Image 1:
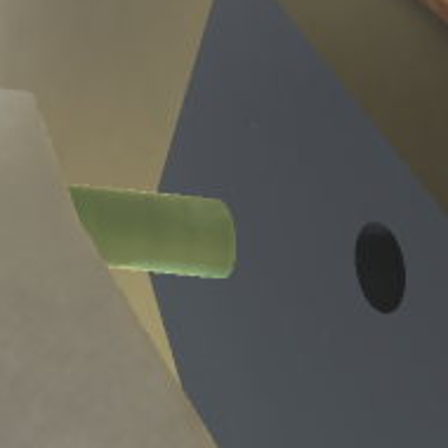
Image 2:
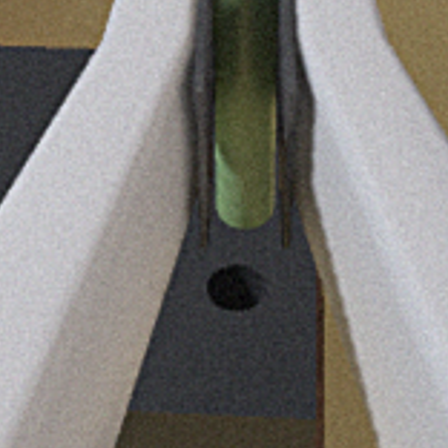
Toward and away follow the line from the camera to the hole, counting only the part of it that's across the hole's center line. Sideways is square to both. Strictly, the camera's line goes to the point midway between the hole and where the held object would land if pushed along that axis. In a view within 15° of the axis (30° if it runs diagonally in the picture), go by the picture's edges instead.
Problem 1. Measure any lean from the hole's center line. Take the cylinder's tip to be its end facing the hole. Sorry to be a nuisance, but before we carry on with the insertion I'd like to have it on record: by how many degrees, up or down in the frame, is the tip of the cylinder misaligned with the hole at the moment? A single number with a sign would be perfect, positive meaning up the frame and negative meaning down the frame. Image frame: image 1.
+2°
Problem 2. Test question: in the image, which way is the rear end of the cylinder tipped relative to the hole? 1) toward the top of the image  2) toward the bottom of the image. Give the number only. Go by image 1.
2
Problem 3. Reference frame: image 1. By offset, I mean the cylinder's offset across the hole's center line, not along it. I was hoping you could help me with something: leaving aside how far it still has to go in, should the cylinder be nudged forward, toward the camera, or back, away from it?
back
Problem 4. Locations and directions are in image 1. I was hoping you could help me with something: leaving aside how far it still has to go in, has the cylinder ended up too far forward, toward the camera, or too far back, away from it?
forward
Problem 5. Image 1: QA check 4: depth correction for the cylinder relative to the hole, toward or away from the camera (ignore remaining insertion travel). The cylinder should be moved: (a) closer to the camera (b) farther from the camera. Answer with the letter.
b
